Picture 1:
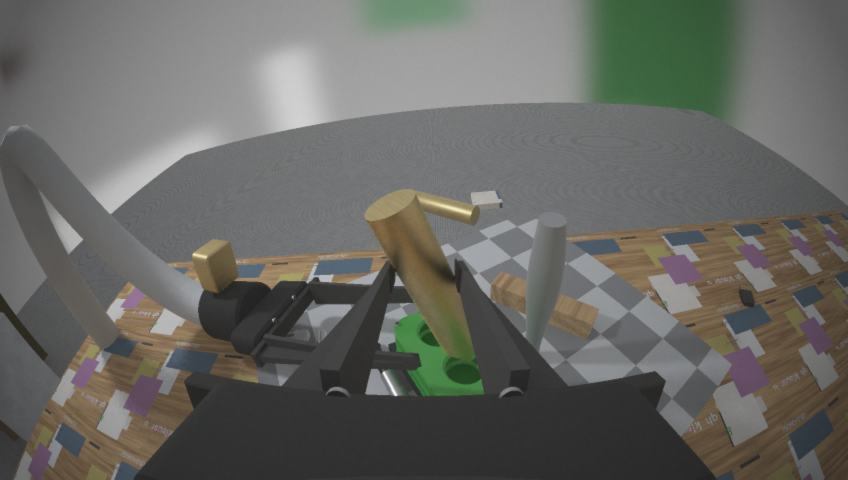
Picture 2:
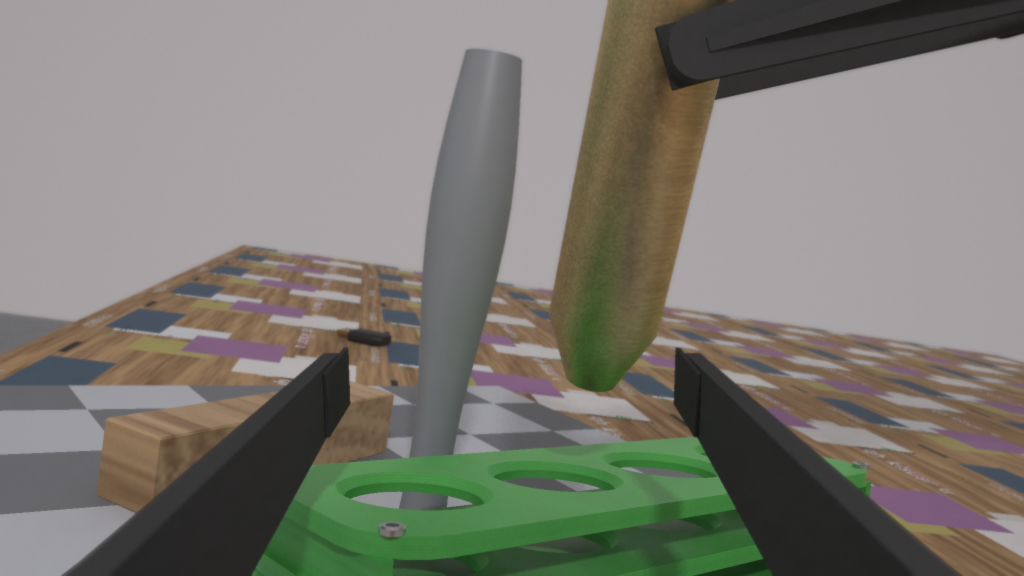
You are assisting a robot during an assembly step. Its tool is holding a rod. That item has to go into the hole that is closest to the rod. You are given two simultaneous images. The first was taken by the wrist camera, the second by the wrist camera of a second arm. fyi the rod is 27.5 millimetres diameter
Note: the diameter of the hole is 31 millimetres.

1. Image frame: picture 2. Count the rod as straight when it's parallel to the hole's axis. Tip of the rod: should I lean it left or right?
Right.
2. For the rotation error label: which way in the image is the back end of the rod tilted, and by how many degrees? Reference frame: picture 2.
Right, 6.5°
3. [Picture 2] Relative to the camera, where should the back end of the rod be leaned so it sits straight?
Away from the camera
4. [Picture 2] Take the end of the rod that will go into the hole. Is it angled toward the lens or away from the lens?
Away from the lens
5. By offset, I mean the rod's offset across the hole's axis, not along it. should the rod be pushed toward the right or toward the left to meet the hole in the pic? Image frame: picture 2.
toward the left
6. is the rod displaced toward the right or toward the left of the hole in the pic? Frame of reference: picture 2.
toward the right
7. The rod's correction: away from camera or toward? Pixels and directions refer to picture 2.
Toward the camera.
